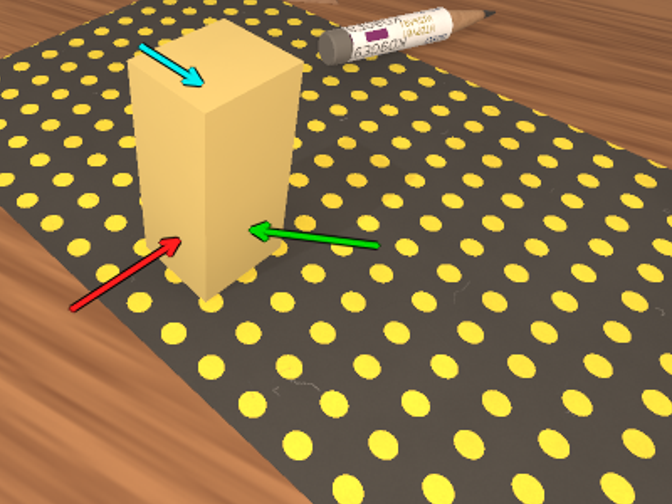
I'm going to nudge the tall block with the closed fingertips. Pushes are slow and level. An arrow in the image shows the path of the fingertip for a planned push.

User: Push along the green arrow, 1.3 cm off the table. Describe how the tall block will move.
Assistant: It slides, and turns counterclockwise by about 10° (seen from above).
